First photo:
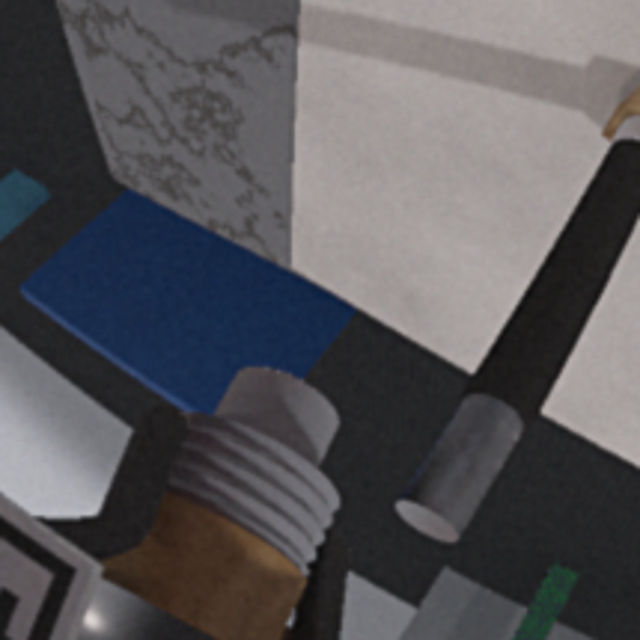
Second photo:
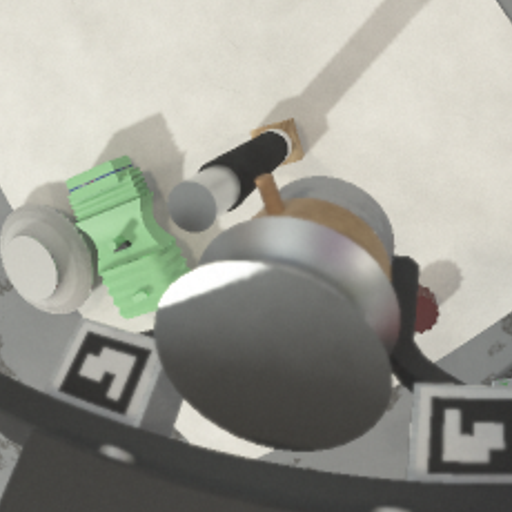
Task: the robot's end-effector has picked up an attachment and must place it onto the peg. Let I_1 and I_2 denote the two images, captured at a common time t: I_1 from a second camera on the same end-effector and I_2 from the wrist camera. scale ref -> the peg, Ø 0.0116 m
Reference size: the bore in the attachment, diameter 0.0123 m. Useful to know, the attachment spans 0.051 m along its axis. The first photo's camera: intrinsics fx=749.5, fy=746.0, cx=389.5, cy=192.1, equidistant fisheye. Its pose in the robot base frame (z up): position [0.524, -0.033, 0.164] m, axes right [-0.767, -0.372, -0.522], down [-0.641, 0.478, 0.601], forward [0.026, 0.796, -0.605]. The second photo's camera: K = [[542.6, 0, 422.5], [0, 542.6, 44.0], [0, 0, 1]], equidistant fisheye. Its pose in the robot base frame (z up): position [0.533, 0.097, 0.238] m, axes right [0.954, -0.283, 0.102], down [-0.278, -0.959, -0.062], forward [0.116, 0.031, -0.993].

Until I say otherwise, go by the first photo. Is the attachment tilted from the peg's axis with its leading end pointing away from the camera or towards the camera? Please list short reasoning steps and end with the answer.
If it were straight, the attachment would be seen about 70° from end-on
It's seen about 65° from end-on
Its tail end leans 70 - 65 = 5° towards the camera, so its leading end points away from the camera
=> away
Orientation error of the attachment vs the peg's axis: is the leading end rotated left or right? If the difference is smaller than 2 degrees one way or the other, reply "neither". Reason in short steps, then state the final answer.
Leading end at [287, 400]
30 mm back along its center line: [192, 579]
If it were straight, that would be at [157, 559]
The difference has a component of 41.8 px right
At about 7.65 px/mm, that's 41.8 / 7.65 = 5.5 mm
Its tail end leans asin(5.5 / 30) = 11° that way, so its leading end points left
=> left
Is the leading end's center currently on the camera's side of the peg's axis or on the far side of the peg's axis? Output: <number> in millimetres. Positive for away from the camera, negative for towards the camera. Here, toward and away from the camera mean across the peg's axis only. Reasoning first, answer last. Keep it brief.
The first photo: leading end at [287, 400], peg at [426, 522]
The second photo: leading end at [336, 216], peg at [191, 207]
Let g be the gap along the axis, d the offset away from the first photo's camera, and s the offset to the right in the first photo
s ≈ -28.3 mm
In the first photo it looks -4.2 mm out along the axis: 0.95 g + 0.31 d + 0.04 s = -4.2
In the second photo it looks 19.4 mm across the axis (down is positive): -0.99 d - 0.16 s = 19.4
Solving: g = 1.7 mm, d = -15.0 mm
=> -15.0
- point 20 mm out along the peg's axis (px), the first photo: [360, 621]
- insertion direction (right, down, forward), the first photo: [0.52, -0.60, 0.61]
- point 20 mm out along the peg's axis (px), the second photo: [159, 231]
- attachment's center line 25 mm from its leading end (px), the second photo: [310, 273]
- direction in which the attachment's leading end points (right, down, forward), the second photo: [0.03, -0.09, 1.00]
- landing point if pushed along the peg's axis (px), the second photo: [337, 214]
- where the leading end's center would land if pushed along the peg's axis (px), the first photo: [294, 392]
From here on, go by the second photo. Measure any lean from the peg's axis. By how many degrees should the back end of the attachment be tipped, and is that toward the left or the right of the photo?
7°, toward the right.
